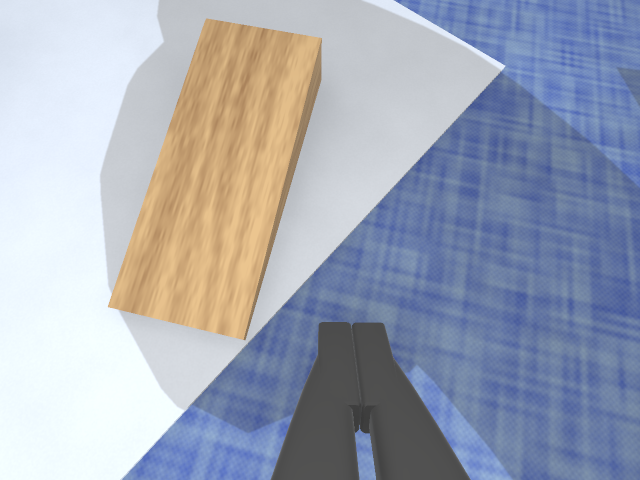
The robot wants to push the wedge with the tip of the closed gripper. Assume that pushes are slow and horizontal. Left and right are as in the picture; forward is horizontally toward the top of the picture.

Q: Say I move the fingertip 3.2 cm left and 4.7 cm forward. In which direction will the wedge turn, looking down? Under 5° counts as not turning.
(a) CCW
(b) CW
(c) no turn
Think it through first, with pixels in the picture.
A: The push goes from (350, 335) to (259, 199).
In the picture, it goes mostly up.
The center of mass is at (237, 138).
The push's line passes left of the center of mass.
Pushing up, left of the center of mass, turns it clockwise.
Answer: b
